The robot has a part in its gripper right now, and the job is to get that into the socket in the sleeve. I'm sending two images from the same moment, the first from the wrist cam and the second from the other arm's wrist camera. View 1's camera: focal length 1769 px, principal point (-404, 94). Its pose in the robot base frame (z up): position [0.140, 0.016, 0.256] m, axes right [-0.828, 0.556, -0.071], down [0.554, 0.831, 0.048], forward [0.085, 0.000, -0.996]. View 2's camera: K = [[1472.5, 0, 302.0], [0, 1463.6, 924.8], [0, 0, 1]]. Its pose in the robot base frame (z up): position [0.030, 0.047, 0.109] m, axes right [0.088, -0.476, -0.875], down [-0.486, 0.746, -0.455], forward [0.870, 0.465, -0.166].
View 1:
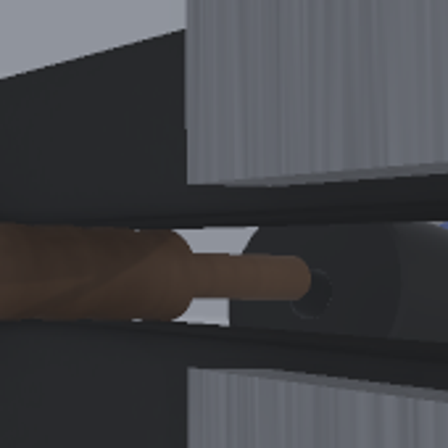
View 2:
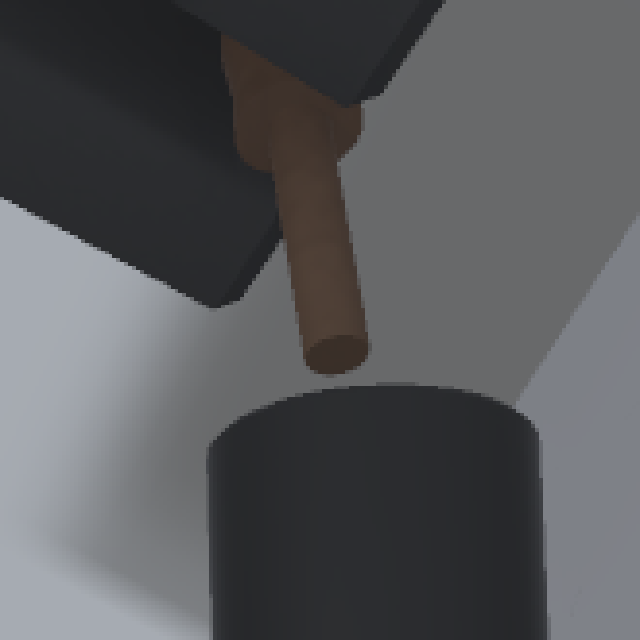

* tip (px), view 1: (293, 278)
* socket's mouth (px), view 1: (310, 293)
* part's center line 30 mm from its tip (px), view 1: (8, 271)
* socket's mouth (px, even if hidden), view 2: (372, 449)
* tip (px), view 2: (337, 355)
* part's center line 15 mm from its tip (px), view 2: (297, 124)
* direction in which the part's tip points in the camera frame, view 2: [0.14, 0.96, -0.23]
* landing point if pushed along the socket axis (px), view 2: (340, 441)
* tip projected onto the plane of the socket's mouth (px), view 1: (332, 291)
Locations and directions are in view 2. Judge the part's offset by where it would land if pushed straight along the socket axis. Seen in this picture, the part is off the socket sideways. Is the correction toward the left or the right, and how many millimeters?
Toward the right, 2 mm
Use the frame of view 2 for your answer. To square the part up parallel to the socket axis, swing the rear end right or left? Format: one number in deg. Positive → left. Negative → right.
-7
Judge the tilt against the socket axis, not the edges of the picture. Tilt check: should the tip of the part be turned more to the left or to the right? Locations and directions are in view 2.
left
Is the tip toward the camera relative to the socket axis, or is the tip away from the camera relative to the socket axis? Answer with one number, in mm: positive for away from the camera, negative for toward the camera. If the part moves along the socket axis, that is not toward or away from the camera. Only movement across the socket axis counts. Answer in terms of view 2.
-1
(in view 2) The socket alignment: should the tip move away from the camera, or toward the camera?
away
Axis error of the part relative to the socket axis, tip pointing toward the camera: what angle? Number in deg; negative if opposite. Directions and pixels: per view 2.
11
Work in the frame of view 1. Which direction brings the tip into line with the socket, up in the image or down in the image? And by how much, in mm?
down, 1 mm
